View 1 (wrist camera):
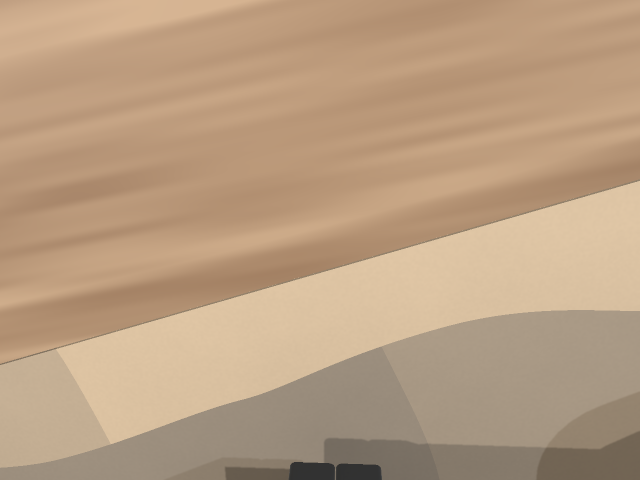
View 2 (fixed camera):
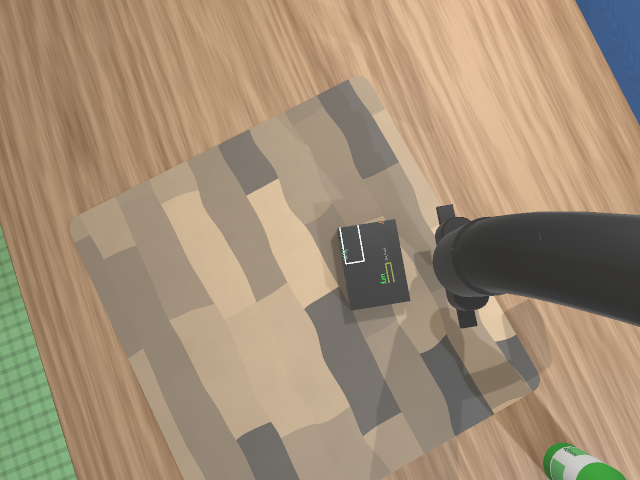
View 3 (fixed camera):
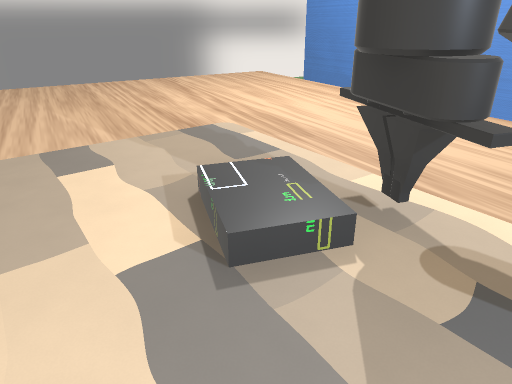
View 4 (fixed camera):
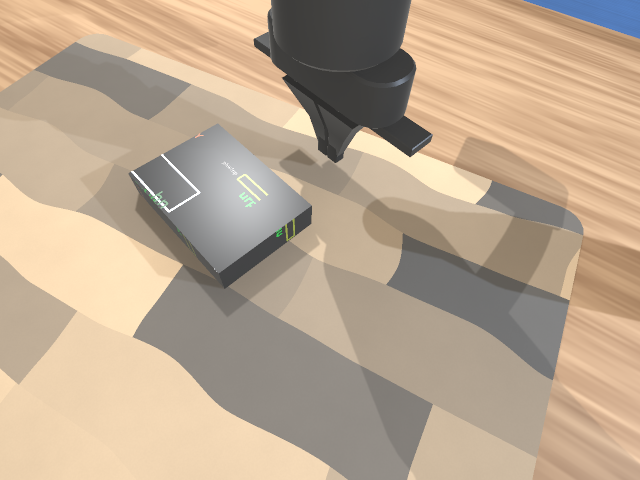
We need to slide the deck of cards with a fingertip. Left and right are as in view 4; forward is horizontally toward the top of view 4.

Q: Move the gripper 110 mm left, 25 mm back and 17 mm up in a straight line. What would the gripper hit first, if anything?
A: The deck of cards
